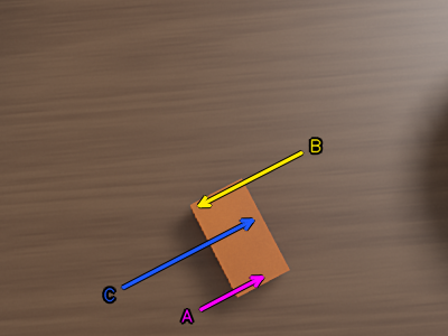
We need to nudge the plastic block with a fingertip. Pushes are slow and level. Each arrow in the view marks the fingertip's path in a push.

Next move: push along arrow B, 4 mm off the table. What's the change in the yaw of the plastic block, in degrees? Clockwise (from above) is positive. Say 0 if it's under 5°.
-64

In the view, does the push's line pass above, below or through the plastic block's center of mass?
Above it

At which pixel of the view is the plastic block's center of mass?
(239, 238)

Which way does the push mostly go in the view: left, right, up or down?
left

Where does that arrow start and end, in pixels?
From (301, 153) to (199, 205)
